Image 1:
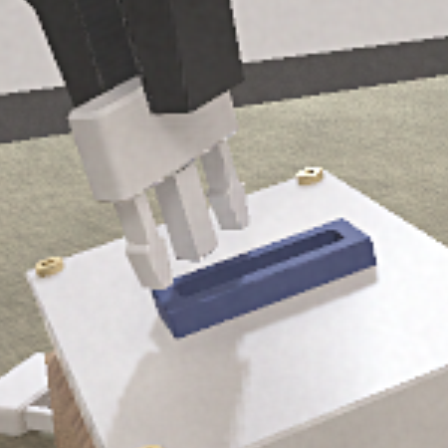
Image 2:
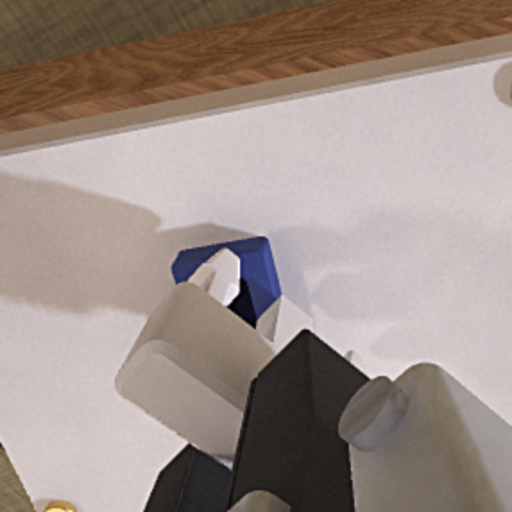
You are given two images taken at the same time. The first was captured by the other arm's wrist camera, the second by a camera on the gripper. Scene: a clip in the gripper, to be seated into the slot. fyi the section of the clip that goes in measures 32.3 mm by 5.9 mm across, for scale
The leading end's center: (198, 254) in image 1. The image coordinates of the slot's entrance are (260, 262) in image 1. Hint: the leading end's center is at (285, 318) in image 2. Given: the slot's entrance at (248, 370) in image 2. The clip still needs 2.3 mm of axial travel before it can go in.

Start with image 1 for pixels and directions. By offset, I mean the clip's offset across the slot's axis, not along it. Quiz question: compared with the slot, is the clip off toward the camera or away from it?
Away from it
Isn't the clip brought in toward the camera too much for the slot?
No
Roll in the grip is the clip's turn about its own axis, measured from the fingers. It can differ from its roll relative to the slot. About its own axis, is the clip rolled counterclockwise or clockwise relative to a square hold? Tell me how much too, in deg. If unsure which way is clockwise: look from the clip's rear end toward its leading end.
0 degrees
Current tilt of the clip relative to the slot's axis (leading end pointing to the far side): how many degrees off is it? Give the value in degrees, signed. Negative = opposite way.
0
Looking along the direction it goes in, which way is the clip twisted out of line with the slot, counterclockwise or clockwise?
It's twisted 37° counterclockwise out of line.
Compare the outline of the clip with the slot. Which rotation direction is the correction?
Clockwise
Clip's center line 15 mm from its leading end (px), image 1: (176, 182)
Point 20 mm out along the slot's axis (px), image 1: (233, 163)
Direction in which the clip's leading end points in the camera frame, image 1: [0.22, 0.86, 0.47]
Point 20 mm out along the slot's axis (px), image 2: (231, 443)
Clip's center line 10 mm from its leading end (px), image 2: (281, 349)
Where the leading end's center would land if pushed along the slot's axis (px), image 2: (287, 311)
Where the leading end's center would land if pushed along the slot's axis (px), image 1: (201, 265)
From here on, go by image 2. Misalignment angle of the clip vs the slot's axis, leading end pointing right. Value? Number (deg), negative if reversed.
0
